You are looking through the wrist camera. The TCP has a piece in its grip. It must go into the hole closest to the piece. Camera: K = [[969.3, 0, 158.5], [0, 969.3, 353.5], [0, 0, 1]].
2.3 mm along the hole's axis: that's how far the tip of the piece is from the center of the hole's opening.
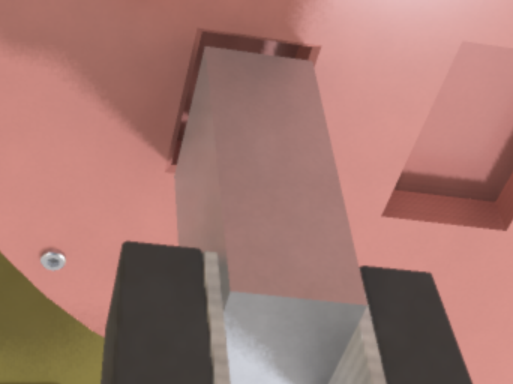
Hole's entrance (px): x=238, y=112
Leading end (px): x=239, y=121
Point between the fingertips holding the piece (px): x=264, y=303
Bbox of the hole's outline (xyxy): [171, 34, 313, 180]
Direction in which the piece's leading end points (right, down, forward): [-0.03, -0.77, 0.64]
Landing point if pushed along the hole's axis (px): x=238, y=112
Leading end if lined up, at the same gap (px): x=239, y=121
